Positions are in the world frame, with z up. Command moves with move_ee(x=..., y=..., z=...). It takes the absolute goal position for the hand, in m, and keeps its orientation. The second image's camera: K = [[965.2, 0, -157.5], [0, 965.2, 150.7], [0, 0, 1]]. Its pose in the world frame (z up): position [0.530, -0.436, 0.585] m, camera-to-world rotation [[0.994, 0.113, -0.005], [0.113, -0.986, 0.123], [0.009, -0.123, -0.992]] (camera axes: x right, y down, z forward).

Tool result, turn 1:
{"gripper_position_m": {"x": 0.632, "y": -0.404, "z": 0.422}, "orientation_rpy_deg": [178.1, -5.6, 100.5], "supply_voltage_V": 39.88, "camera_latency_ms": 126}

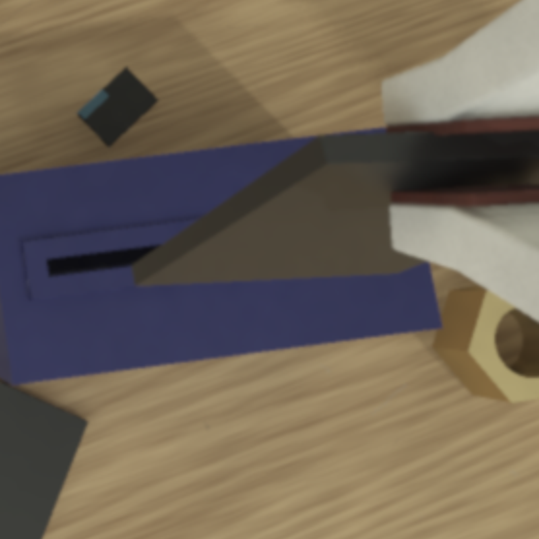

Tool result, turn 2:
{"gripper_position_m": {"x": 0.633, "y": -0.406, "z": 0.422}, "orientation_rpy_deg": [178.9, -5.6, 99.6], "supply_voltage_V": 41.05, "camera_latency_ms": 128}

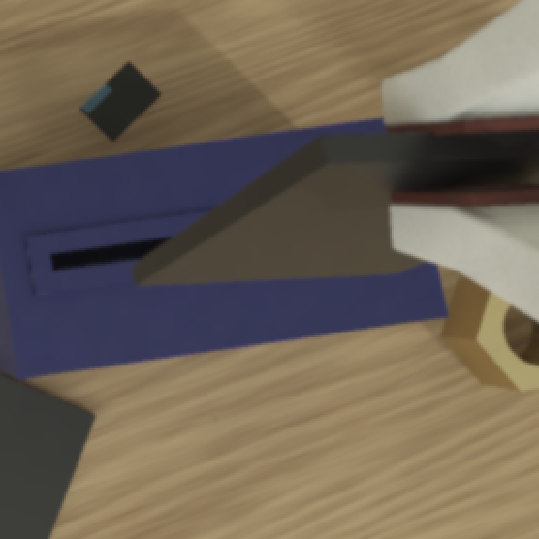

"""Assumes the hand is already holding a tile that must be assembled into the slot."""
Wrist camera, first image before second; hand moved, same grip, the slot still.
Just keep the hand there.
move_ee(x=0.633, y=-0.406, z=0.422)
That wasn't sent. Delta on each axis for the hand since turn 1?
{"x": 0.001, "y": -0.002, "z": 0.000}
